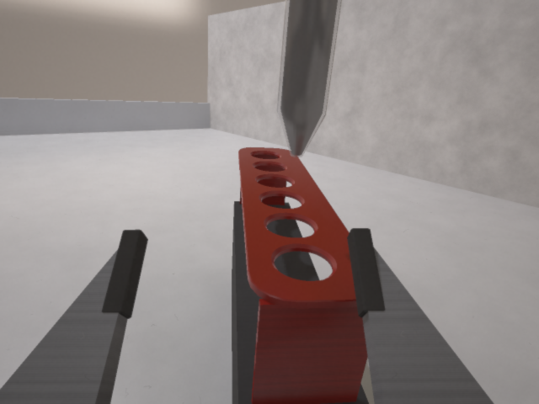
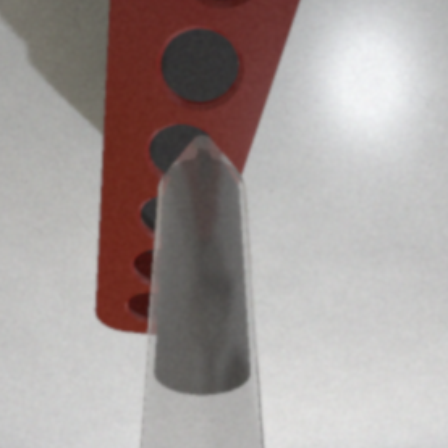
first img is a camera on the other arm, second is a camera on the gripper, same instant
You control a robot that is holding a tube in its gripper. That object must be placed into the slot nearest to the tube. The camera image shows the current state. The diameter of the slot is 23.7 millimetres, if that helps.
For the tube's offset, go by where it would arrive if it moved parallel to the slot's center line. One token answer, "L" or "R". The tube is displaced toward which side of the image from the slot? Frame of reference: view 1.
L
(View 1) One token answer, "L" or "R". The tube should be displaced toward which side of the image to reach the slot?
R
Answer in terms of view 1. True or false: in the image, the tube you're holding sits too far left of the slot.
True
